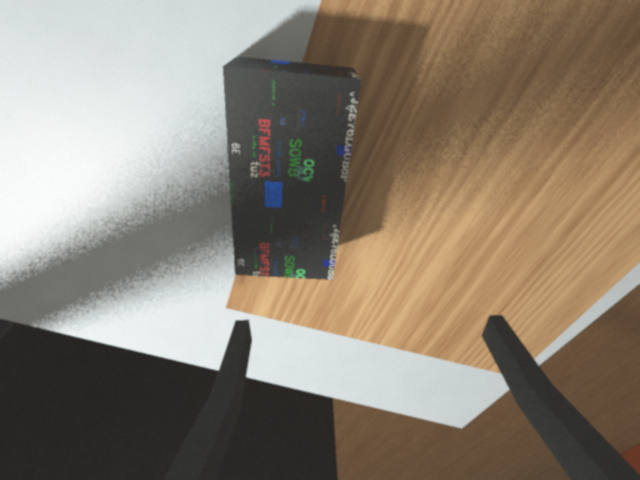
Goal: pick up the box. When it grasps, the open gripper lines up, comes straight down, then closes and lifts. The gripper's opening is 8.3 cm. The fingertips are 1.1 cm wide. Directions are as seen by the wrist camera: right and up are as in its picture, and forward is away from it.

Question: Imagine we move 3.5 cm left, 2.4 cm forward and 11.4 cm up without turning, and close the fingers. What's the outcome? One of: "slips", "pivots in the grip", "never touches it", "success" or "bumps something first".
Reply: never touches it

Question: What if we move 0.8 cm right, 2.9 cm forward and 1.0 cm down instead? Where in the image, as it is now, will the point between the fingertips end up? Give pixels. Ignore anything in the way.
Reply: [377, 334]

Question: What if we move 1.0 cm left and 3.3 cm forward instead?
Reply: [335, 309]

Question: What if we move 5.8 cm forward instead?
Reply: [353, 299]

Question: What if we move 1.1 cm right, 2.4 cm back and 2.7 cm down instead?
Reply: [420, 442]

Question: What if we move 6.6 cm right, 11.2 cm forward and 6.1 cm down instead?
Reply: [443, 377]

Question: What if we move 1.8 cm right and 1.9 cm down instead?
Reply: [418, 382]

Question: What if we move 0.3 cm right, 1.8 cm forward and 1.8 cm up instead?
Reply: [370, 272]

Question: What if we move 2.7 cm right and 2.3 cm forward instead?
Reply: [425, 314]
